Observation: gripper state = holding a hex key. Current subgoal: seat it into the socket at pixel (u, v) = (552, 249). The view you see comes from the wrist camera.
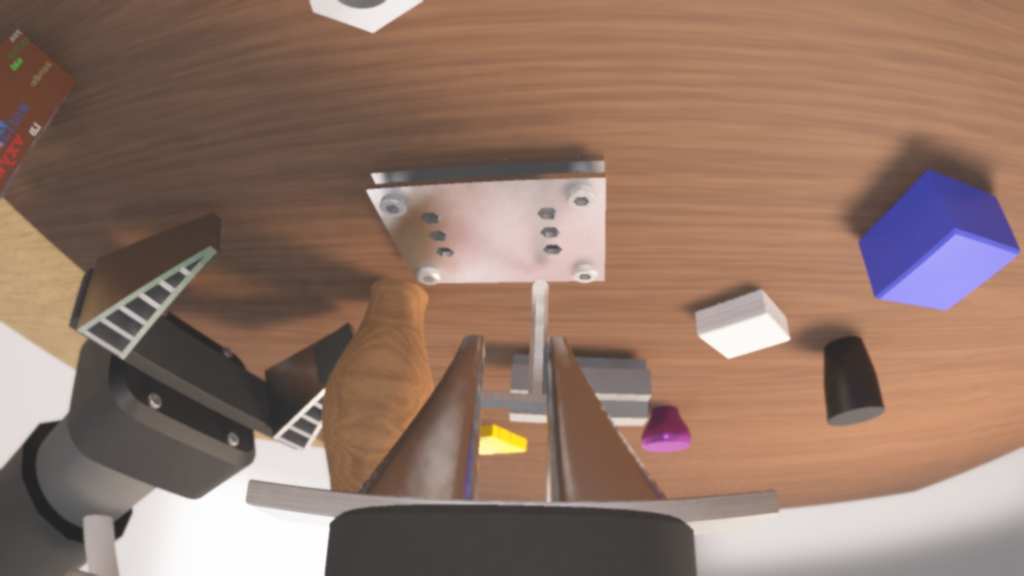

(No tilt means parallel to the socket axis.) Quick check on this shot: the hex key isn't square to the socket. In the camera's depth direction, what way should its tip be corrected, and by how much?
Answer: Toward the camera, 12°

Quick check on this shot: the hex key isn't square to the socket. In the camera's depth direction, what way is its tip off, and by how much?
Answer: Away from the camera, 12°

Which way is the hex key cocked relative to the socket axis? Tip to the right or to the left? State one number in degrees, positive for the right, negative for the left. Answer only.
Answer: -1

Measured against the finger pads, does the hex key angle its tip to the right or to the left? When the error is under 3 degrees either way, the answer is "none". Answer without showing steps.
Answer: none

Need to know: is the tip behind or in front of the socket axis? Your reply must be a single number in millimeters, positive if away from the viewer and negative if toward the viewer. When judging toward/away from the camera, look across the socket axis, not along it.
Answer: +12

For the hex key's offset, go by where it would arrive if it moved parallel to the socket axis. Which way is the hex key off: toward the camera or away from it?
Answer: Away from the camera, 12 mm.

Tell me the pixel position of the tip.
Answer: [540, 284]

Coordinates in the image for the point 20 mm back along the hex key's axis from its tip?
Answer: [538, 342]

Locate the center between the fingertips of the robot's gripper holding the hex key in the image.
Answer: [515, 342]

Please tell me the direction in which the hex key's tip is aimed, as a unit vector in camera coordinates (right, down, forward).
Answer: [0.06, -0.74, 0.67]

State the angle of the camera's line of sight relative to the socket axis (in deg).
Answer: 55 degrees

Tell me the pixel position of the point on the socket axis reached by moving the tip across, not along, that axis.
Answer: [552, 261]

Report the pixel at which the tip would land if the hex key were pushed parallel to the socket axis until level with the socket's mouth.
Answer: [541, 273]

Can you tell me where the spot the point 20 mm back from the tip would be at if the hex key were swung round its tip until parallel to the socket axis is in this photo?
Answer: [537, 349]
